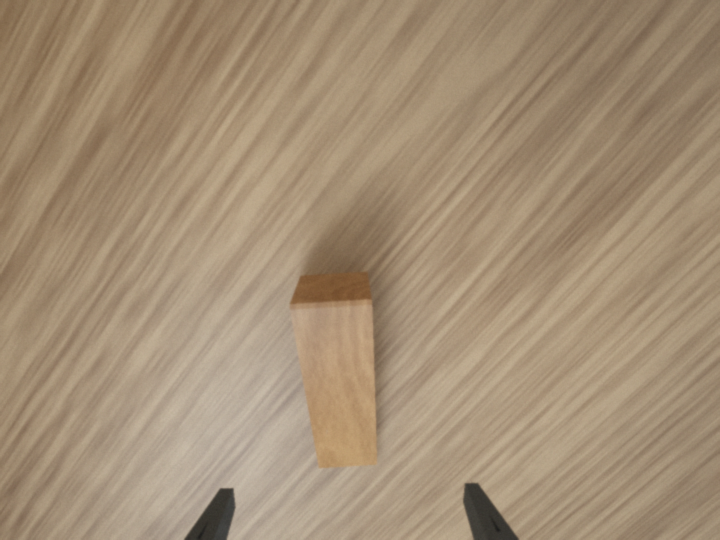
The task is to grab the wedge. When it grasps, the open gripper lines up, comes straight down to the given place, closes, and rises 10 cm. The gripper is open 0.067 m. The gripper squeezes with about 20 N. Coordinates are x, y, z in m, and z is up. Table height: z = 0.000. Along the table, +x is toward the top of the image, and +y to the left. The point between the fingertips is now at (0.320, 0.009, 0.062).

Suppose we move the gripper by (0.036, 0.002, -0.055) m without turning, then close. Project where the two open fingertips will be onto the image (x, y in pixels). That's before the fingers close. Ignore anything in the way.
(259, 310) and (427, 308)

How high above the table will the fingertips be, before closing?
0.007 m

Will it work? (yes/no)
yes
